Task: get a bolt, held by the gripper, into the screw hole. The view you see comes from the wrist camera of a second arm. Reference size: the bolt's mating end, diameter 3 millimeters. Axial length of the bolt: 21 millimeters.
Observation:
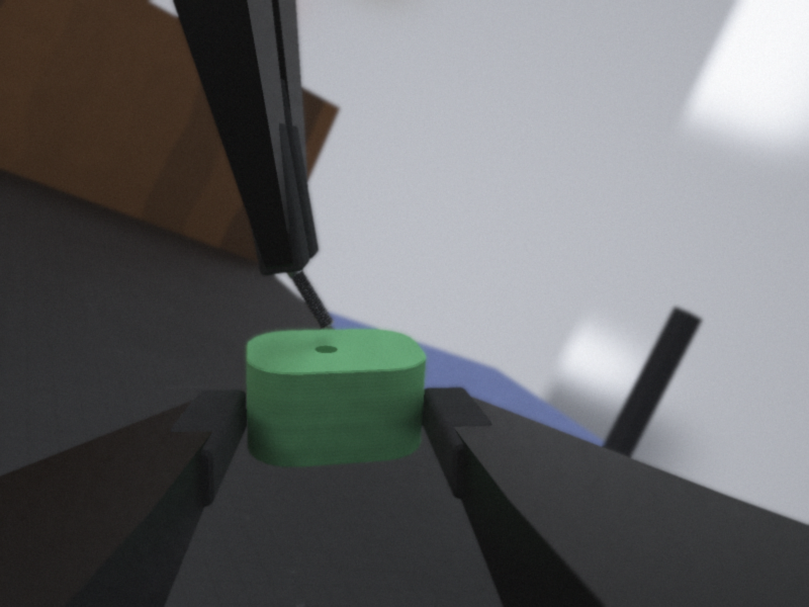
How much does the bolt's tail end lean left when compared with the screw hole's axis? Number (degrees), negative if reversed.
31
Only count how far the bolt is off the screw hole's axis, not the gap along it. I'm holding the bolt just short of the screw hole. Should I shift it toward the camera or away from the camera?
I should shift it toward the camera.
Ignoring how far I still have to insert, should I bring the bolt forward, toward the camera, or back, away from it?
I should bring it forward.
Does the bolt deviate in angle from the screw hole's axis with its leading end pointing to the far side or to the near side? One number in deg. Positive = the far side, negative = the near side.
-6
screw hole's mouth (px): (326, 349)
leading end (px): (327, 325)
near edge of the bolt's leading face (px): (327, 327)
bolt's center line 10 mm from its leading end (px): (298, 277)
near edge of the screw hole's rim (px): (326, 353)
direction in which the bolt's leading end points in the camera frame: [0.48, 0.85, 0.20]
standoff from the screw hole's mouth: 2.1 mm
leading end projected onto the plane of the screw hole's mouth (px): (327, 337)
